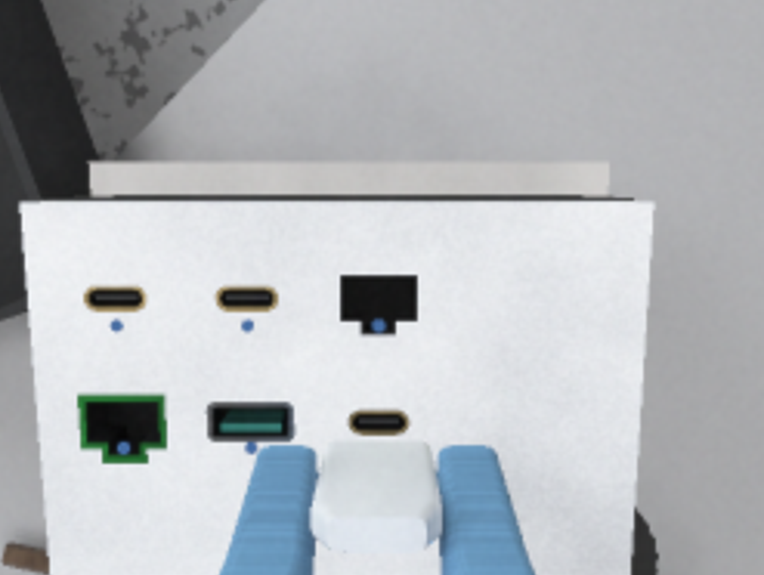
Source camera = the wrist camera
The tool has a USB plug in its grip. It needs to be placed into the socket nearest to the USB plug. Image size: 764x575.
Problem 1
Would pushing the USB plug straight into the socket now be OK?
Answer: Yes. It's lined up and straight, so guide it straight in.
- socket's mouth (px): [378, 422]
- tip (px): [378, 448]
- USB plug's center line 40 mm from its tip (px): [376, 525]
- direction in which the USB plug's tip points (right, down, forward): [0.01, -0.28, 0.96]
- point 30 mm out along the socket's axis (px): [378, 465]

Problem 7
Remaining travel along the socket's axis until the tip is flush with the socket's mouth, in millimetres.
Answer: Unclear from nearly end-on: roughly 4 to 24 mm. A look from the side would help.
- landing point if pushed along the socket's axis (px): [378, 422]
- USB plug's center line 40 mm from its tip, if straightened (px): [378, 525]
